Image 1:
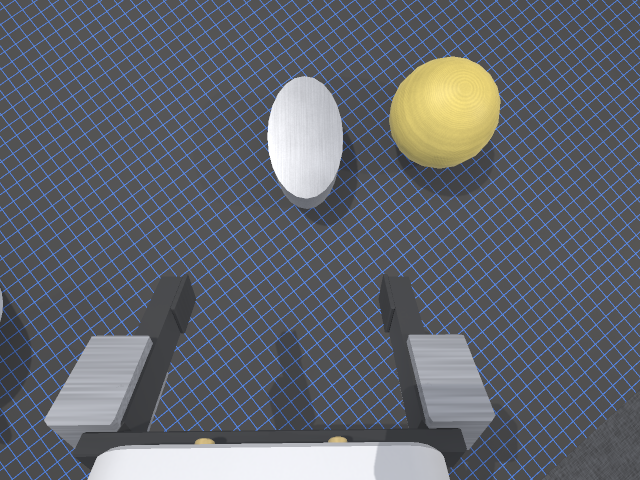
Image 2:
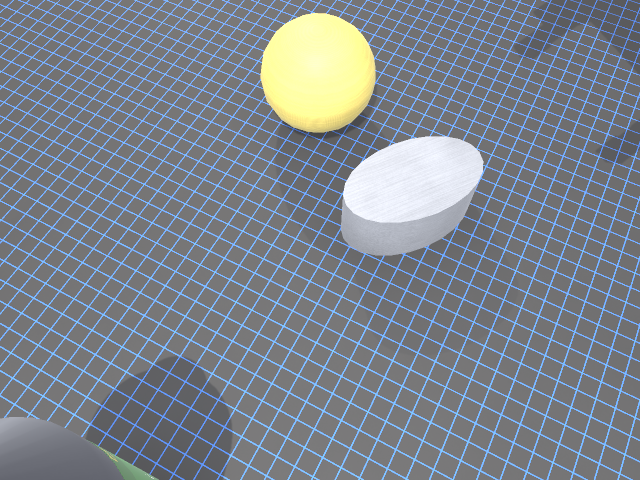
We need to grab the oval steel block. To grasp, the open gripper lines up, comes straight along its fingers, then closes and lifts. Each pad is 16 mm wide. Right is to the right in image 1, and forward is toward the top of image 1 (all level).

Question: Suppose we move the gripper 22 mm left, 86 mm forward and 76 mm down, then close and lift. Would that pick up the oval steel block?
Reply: No

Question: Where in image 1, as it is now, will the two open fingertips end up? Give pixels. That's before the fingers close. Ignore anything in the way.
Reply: (202, 149) and (322, 150)
